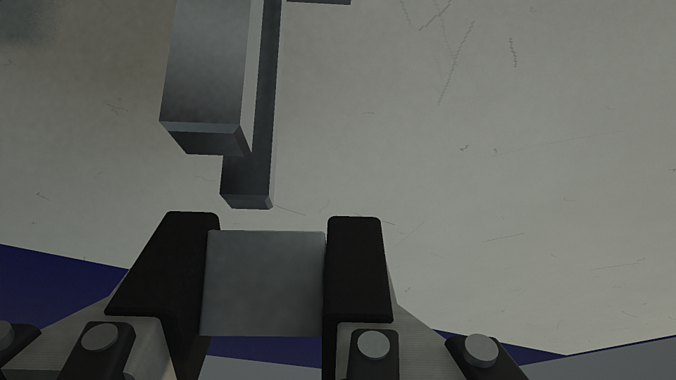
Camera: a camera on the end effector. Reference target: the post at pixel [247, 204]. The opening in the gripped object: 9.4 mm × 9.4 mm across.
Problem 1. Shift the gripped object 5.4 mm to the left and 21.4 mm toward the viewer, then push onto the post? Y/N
No. Twist the gripped object 2 degrees clockwise, as seen from its rear end. Then make that move, and slide it straight on.

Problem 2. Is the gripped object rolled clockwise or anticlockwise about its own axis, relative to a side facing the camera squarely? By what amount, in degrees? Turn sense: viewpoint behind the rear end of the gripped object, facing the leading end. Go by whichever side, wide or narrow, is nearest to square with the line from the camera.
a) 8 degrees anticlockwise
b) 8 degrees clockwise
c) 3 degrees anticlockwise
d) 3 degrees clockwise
a
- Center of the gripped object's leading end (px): (274, 238)
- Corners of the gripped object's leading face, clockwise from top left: (206, 229), (325, 230), (326, 246), (233, 245)
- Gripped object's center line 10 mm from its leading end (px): (271, 285)
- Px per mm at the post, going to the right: 6.0
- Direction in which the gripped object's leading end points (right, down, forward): [0.01, -0.97, 0.26]
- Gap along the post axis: 2.2 mm
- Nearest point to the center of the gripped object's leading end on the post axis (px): (246, 217)
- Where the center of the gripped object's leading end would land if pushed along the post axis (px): (274, 228)
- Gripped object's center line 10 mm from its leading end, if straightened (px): (271, 285)
